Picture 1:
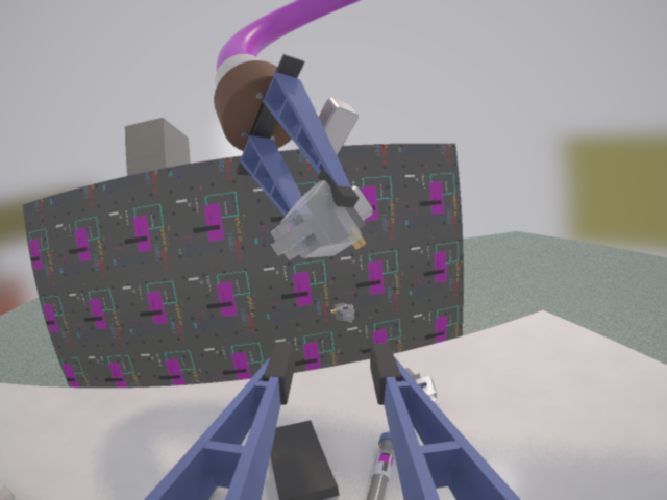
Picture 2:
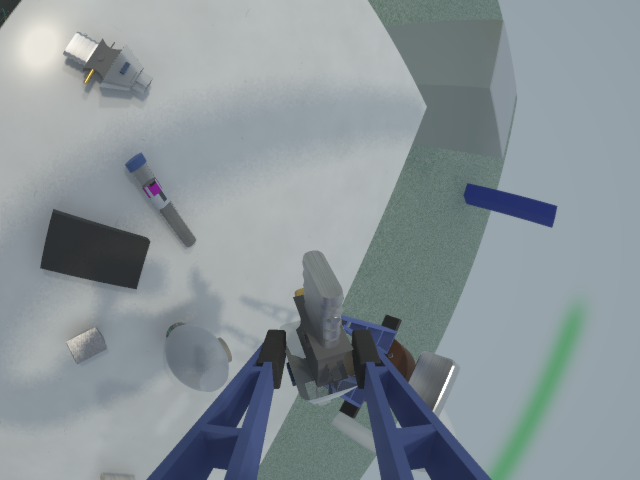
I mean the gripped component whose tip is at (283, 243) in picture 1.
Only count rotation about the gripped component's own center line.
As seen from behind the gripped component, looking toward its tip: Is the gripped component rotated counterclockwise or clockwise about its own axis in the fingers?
Counterclockwise
